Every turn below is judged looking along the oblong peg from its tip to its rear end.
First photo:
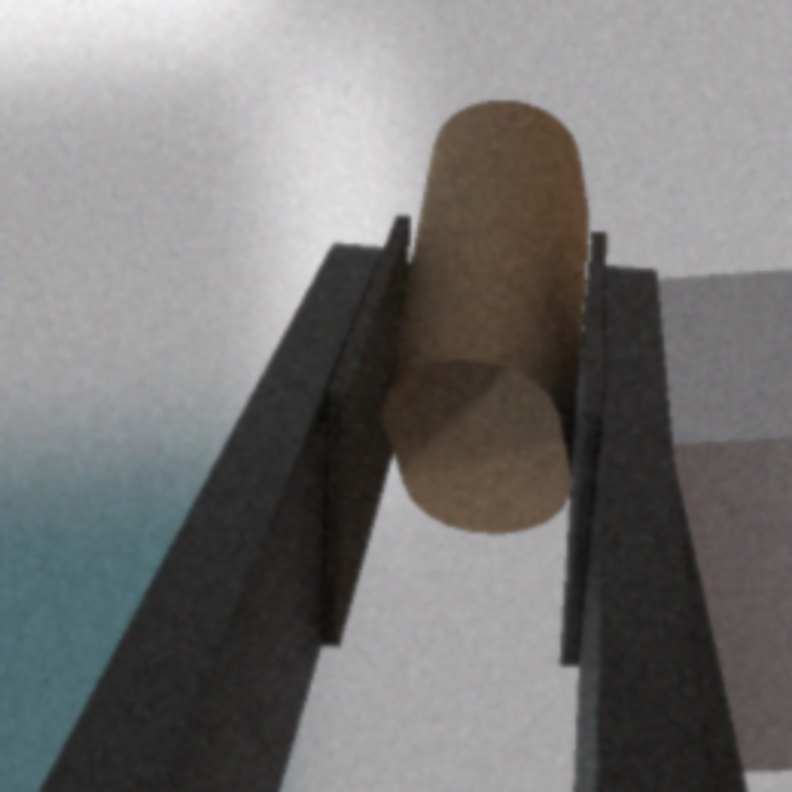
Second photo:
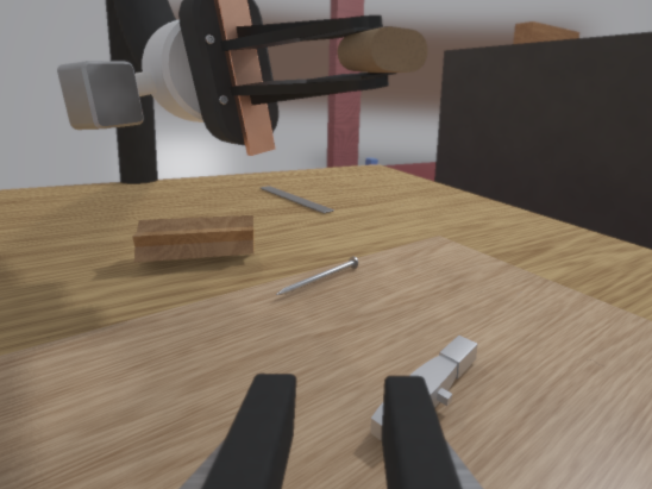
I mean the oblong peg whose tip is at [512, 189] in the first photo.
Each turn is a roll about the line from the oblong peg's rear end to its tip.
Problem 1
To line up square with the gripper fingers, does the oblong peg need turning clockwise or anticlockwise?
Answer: anticlockwise
